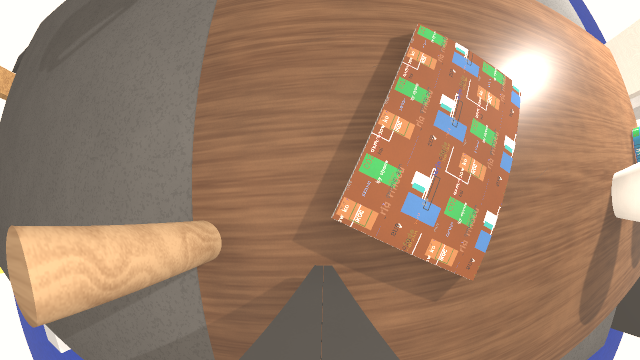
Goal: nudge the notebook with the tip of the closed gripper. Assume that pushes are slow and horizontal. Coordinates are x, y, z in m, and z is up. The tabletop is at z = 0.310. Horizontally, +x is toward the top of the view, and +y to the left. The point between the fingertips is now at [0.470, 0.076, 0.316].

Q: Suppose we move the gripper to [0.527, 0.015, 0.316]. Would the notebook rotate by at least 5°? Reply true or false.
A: false

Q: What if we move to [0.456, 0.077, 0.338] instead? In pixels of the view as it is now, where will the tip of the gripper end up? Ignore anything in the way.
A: [319, 311]

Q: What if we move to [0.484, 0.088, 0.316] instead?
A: [299, 245]

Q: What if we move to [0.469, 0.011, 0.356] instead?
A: [479, 285]

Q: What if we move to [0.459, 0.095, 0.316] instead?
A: [286, 289]

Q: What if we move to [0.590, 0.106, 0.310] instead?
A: [274, 69]
